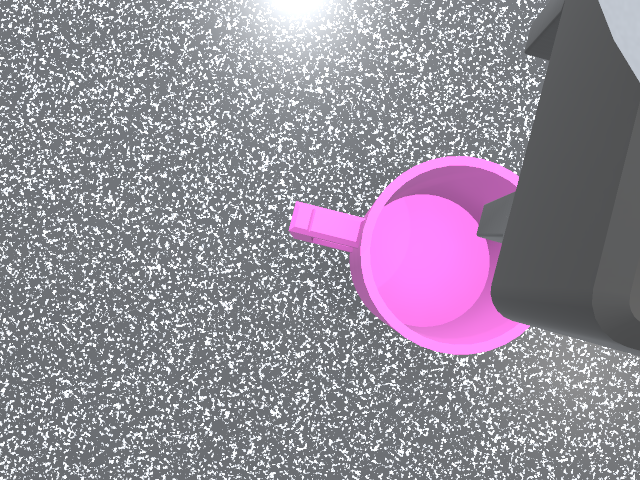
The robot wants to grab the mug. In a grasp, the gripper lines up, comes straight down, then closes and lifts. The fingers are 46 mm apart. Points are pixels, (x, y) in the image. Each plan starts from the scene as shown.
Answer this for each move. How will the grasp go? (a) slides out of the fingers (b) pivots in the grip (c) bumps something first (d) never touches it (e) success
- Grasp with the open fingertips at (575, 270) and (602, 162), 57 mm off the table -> d
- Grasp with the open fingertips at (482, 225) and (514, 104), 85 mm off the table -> d
